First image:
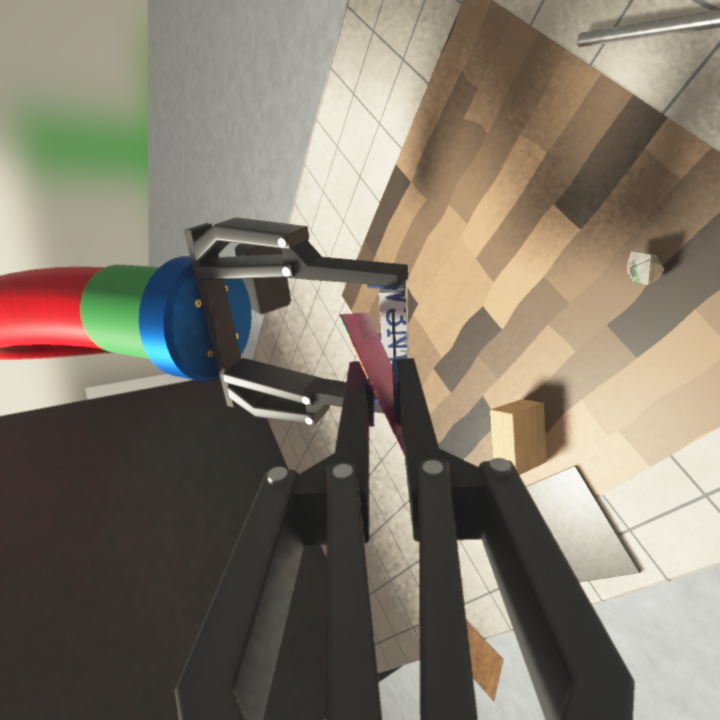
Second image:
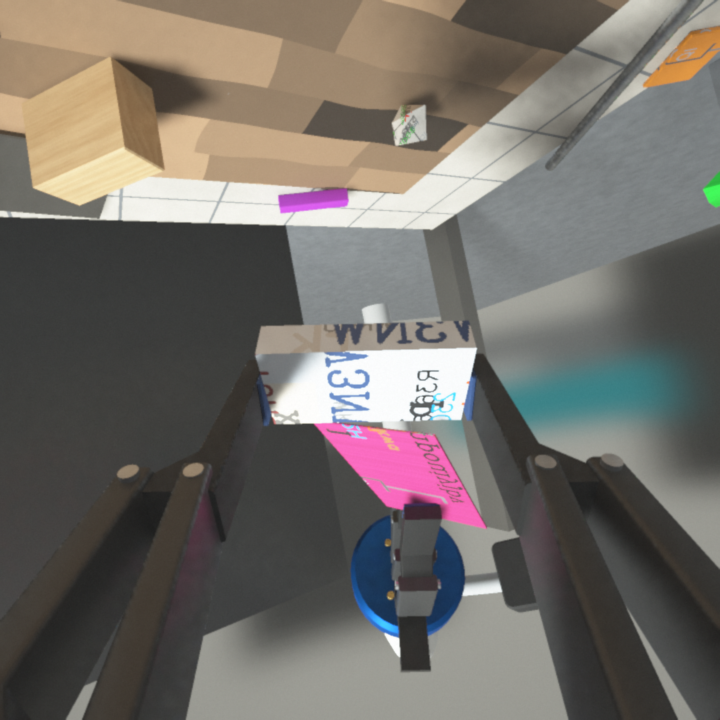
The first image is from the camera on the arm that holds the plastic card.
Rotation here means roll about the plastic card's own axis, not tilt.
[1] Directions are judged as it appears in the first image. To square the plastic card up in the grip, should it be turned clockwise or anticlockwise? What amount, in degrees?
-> 22 degrees clockwise
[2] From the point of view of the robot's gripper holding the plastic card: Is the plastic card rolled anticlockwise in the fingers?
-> yes
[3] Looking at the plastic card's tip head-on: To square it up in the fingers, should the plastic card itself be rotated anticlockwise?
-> yes
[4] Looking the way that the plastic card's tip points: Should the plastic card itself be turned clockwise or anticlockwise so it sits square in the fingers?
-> clockwise
